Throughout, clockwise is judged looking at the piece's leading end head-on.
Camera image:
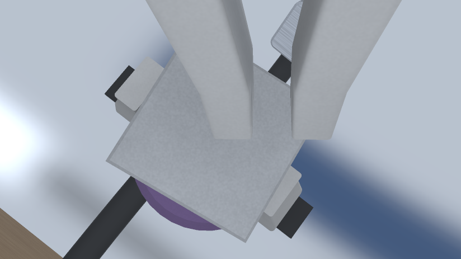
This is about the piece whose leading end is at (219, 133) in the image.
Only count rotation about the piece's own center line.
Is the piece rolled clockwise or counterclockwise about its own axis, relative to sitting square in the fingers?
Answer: counterclockwise
